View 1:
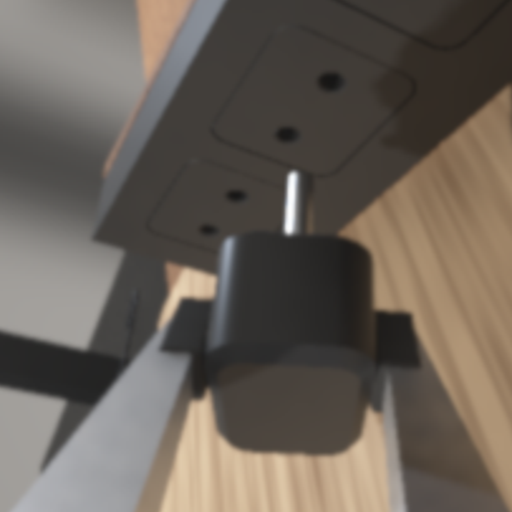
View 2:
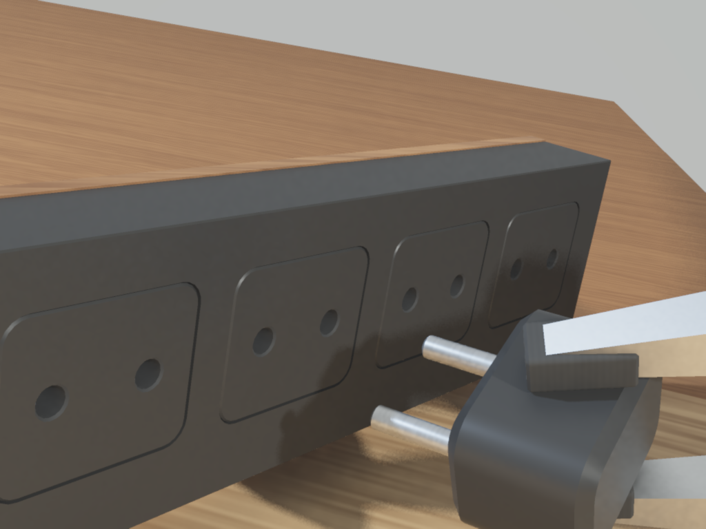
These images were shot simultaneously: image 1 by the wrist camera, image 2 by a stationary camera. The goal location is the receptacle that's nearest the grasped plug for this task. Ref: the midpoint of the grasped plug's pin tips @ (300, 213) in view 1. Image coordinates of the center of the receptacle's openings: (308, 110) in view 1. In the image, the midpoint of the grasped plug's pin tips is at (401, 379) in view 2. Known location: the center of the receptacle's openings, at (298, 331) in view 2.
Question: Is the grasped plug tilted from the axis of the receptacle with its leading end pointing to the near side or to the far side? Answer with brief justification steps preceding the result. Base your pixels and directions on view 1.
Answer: If it were straight, the grasped plug would be seen about 57° from end-on
It's seen about 49° from end-on
Its rear end leans 57 - 49 = 8° to the near side, so its leading end points to the far side
=> far side
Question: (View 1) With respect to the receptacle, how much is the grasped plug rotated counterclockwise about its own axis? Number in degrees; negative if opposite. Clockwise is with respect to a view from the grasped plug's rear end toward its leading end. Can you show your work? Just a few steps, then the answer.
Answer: Across its leading end, its midline runs from (289, 212) to (311, 213)
Matched to the receptacle, that would run from (291, 209) to (310, 217)
So it's rolled about 27° counterclockwise
=> +27
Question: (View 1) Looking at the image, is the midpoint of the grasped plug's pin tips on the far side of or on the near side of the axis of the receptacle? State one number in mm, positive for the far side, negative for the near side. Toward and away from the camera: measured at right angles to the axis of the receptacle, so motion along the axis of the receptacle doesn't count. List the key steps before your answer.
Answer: View 1: leading end at (300, 213), receptacle at (308, 110)
View 2: leading end at (401, 379), receptacle at (298, 331)
Let g be the gap along the axis, d the offset away from view 1's camera, and s the offset to the right in view 1
s ≈ 0.0 mm
In view 1 it looks 19.0 mm out along the axis: 0.76 g + 0.65 d = 19.0
In view 2 it looks 20.3 mm out along the axis: 0.81 g - 0.35 d + 0.46 s = 20.3
Solving: g = 25.0 mm, d = 0.0 mm
=> 0.0
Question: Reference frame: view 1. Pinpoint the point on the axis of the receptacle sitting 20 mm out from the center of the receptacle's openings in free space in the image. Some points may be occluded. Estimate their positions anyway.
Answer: (302, 191)
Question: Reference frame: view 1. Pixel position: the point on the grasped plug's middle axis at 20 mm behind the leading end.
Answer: (295, 300)
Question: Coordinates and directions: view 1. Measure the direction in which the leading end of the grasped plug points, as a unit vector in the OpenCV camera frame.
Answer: [0.03, -0.82, 0.58]
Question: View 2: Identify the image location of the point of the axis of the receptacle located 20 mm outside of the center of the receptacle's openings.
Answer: (379, 370)
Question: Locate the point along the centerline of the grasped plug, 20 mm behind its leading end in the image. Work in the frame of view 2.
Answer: (503, 414)
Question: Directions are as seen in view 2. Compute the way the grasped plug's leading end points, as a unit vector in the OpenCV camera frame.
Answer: [-0.85, -0.24, 0.46]
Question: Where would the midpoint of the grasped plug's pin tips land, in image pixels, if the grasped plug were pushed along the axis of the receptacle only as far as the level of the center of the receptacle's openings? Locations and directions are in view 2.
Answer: (298, 331)
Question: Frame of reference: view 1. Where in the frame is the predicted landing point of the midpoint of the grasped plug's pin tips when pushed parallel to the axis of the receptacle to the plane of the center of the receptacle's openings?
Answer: (308, 110)
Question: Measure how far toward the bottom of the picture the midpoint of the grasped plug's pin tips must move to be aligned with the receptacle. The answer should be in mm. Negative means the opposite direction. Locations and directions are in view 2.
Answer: +0.1
